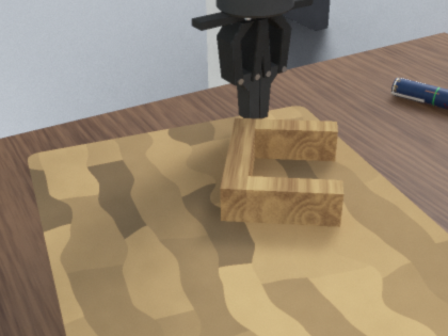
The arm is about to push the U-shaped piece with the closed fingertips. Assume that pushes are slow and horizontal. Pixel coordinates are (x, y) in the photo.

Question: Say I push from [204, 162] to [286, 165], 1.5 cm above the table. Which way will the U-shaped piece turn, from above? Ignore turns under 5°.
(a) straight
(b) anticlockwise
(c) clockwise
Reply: a
